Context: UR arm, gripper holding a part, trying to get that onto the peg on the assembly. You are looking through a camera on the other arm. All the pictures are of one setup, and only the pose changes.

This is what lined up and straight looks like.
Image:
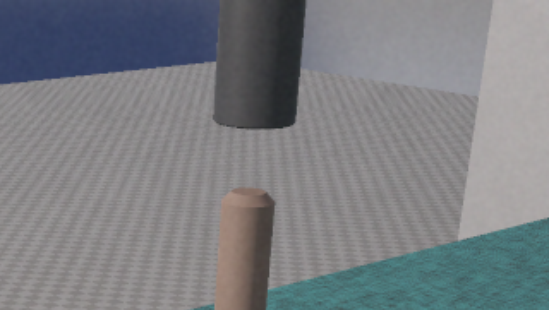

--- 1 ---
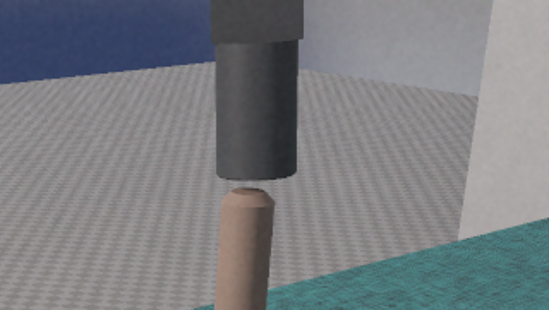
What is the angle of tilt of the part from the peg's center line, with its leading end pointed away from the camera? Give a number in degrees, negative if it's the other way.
-3
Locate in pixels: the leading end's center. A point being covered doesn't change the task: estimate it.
(256, 174)

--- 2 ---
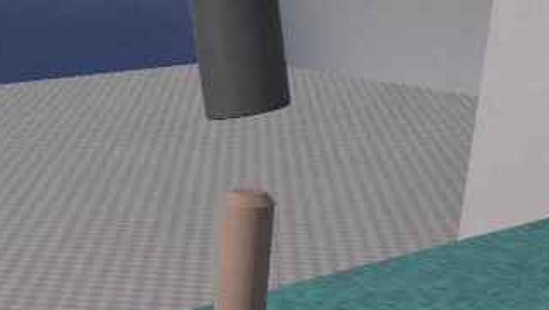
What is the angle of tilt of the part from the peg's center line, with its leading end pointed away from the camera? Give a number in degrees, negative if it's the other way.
-4
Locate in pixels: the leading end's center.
(248, 111)

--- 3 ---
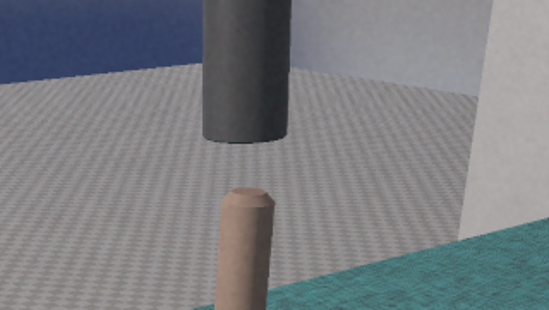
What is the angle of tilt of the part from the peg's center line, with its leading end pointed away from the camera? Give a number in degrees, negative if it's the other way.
0
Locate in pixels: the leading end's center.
(244, 136)

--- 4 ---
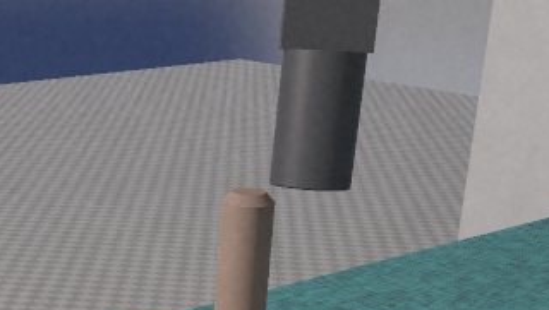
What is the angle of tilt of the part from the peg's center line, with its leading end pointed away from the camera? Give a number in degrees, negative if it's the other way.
-7
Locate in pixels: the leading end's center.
(309, 186)

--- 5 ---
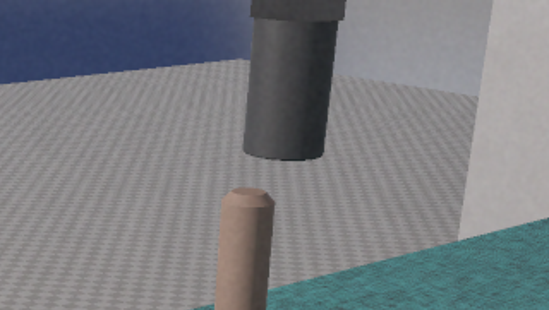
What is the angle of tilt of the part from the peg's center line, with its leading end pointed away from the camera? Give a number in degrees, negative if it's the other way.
0
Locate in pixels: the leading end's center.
(282, 152)
